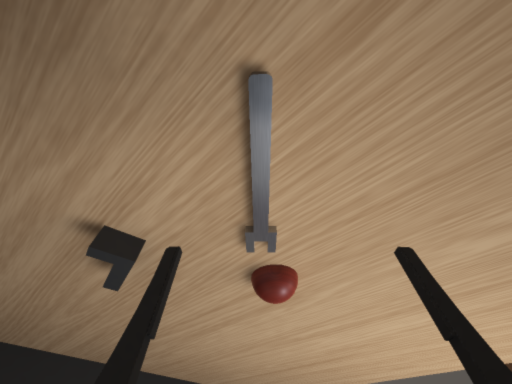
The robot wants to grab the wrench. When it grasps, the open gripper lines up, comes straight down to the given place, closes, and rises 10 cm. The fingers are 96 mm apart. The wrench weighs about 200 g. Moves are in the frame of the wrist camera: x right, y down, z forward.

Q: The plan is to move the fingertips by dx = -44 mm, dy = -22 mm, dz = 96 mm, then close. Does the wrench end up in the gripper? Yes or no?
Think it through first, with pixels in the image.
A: Open fingertips: (169, 196) and (276, 195)
Their height above the table: 5 mm
Way in: clear.
The fingers overlap it by 3 mm from their tips.
Width at the pads: 14 mm
Once gripped, the pads press on it head-on.
Weight: about 200 g
Center of mass: (260, 194), 1 mm horizontally from the middle of where it's gripped
The pads can hold that.
Answer: Yes

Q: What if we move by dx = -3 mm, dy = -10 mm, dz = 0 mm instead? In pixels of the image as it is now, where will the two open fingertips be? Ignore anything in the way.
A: (174, 227) and (387, 227)

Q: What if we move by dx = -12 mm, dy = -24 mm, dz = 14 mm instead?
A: (167, 194) and (354, 194)

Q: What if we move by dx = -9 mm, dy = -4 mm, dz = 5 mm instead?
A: (166, 237) and (370, 237)

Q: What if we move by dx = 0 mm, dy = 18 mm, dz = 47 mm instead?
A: (205, 257) and (349, 257)

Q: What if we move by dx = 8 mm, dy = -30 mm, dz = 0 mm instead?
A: (200, 182) and (414, 181)

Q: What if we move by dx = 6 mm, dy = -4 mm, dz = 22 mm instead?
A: (205, 230) and (379, 230)
